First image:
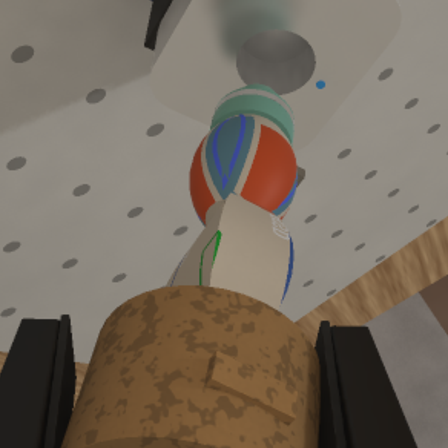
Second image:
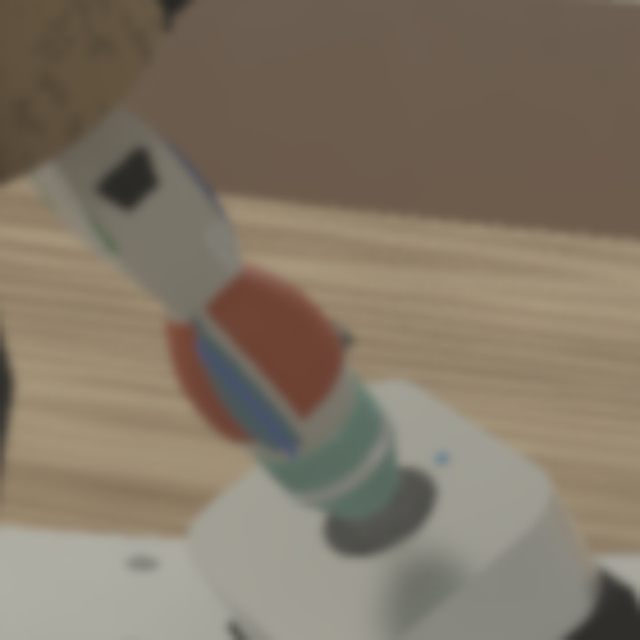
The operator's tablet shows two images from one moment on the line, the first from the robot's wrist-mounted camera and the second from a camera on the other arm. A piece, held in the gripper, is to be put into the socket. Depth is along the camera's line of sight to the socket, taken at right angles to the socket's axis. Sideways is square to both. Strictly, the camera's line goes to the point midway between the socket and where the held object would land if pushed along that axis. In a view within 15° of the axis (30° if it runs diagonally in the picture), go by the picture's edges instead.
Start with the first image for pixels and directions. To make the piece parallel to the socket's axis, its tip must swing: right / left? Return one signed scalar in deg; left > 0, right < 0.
+5
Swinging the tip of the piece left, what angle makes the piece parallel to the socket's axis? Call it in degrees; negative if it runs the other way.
+5
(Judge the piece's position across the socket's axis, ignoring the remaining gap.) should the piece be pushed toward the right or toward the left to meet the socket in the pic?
toward the right
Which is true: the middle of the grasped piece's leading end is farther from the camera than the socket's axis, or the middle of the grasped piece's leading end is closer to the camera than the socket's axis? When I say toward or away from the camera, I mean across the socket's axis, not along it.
farther
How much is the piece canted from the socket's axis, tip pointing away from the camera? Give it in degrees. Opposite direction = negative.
+4
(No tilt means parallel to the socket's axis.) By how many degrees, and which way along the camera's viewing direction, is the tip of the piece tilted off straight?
4° away from the camera
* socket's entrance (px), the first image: (275, 63)
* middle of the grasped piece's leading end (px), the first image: (257, 102)
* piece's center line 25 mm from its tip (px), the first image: (244, 172)
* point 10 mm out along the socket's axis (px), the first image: (275, 90)
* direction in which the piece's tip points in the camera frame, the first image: [0.17, -0.60, 0.79]
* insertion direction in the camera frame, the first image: [0.08, -0.66, 0.75]
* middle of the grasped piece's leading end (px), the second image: (368, 491)
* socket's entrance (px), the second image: (379, 511)
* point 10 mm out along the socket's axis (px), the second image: (348, 461)
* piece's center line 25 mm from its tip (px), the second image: (266, 369)
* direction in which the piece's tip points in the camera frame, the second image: [0.49, 0.76, 0.43]
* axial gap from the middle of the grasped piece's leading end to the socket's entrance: 8.4 mm
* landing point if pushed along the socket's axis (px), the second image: (394, 533)
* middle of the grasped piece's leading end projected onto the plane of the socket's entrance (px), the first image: (257, 79)
